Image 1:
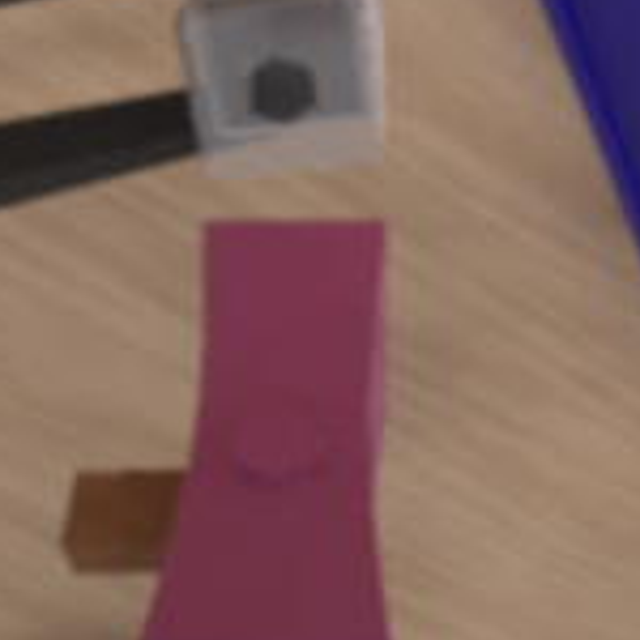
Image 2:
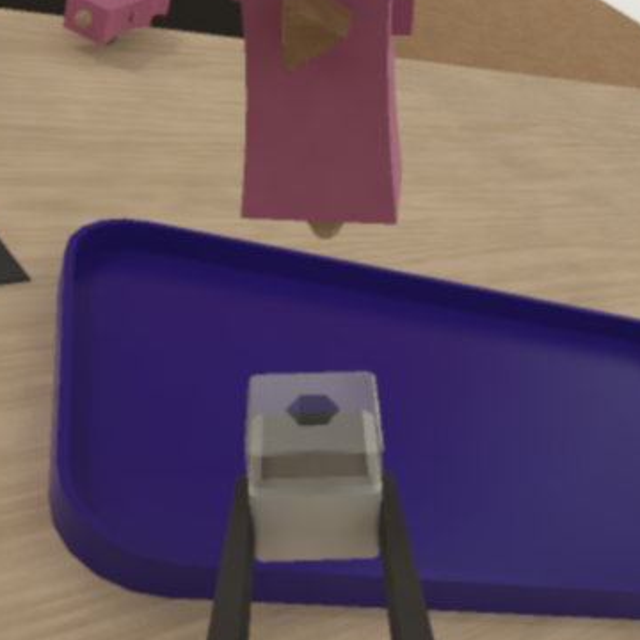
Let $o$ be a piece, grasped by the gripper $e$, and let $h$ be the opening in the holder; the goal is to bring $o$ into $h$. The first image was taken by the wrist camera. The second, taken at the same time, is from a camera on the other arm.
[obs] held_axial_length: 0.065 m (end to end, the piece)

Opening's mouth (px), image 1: (280, 91)
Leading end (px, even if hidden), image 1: (299, 274)
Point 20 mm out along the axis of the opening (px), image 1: (267, 209)
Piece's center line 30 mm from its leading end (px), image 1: (282, 543)
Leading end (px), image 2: (325, 234)
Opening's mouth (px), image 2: (312, 409)
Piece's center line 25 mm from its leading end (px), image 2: (322, 30)
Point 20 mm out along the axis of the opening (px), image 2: (309, 291)
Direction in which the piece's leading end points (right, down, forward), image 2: [0.02, 0.78, 0.62]
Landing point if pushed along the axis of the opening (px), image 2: (328, 396)
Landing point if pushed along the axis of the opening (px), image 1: (312, 107)
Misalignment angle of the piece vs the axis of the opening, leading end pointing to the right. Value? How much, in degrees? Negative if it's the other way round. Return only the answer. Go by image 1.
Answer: 0
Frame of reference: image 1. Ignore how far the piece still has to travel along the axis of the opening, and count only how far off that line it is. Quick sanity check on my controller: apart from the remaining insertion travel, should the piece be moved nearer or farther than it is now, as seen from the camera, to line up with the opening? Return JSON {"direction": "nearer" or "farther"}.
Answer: {"direction": "nearer"}
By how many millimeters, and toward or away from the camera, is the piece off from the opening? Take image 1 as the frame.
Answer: 1.5 mm away from the camera.
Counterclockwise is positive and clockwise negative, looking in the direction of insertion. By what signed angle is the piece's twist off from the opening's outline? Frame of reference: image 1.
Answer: -8°
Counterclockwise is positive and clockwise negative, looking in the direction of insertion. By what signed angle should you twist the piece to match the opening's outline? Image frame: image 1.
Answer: +8°
